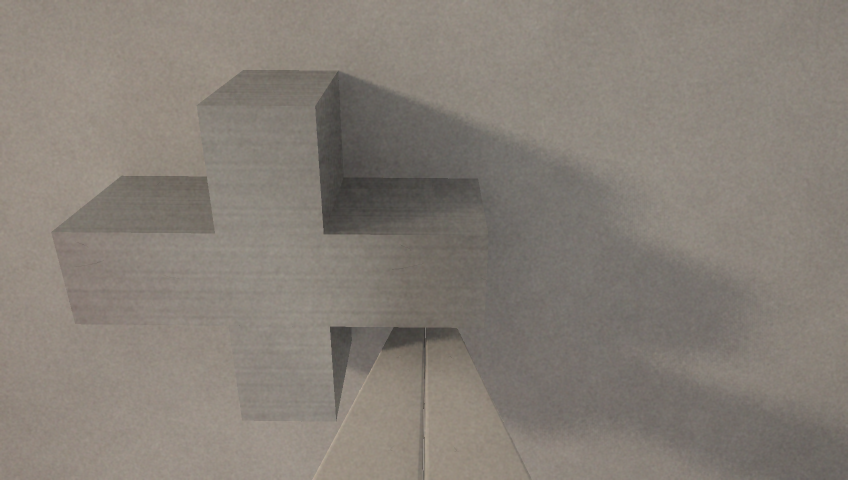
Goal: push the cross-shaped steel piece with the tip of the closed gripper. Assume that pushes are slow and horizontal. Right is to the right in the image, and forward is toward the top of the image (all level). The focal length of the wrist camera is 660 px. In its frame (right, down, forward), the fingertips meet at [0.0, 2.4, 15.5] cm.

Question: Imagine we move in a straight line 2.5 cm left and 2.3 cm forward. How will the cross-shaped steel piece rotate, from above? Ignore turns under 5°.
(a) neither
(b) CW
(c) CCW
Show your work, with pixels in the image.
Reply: The push goes from [425, 343] to [313, 257].
In the image, it goes mostly left.
The center of mass is at [289, 246]. Projected to the push's height, it's at [292, 240].
The push's line passes through the center of mass.
Pushing left, through the center of mass, slides it with almost no turn.
Answer: a

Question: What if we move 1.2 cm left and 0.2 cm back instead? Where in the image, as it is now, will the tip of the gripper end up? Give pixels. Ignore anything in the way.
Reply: [373, 350]

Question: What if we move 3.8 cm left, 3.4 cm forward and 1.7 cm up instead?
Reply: [224, 245]
